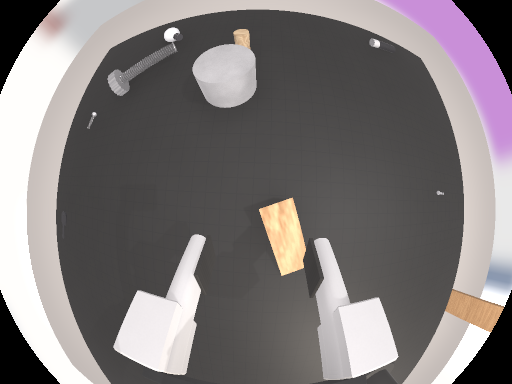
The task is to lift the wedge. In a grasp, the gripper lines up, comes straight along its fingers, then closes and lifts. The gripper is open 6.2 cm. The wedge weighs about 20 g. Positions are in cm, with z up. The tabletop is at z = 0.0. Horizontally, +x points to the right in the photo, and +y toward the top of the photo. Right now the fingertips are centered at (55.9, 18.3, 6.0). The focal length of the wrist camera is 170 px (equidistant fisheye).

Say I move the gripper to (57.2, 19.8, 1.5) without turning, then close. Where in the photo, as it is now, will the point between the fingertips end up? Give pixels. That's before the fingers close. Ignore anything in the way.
(274, 221)

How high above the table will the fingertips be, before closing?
1.5 cm

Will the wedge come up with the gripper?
Yes.

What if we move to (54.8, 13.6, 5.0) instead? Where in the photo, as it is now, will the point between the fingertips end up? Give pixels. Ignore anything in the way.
(245, 302)

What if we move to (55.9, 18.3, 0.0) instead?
(260, 235)
